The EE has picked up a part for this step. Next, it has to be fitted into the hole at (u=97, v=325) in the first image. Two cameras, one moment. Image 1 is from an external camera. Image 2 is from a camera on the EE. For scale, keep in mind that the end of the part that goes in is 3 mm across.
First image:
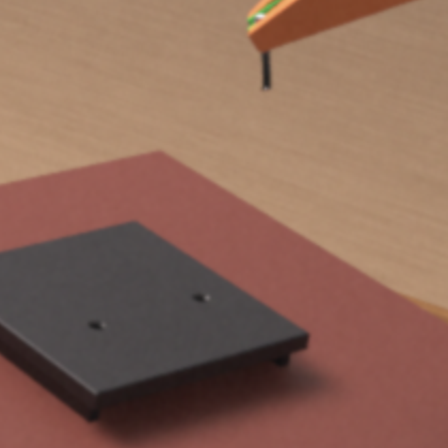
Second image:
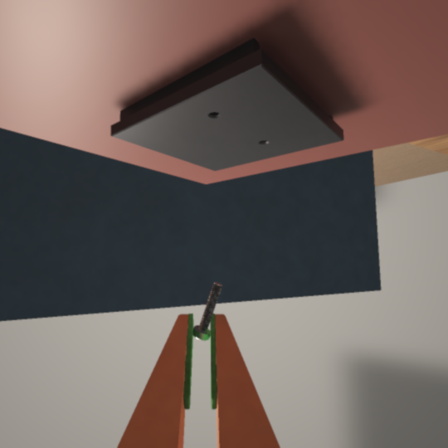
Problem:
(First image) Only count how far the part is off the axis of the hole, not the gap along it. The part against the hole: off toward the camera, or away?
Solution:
away

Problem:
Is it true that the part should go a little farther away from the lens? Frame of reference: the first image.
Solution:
No

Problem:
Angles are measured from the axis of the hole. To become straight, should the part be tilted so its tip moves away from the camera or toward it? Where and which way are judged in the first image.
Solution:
It should be tilted so its tip moves away from the camera.

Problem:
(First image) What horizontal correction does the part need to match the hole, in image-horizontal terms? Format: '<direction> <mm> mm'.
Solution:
left 32.8 mm

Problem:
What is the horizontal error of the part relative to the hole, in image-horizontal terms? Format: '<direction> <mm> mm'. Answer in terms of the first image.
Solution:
right 32.8 mm

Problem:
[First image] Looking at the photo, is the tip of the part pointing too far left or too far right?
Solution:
It's pointing too far right.

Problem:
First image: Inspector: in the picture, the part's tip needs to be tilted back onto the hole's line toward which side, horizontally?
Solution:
Left

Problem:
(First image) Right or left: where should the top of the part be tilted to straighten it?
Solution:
right
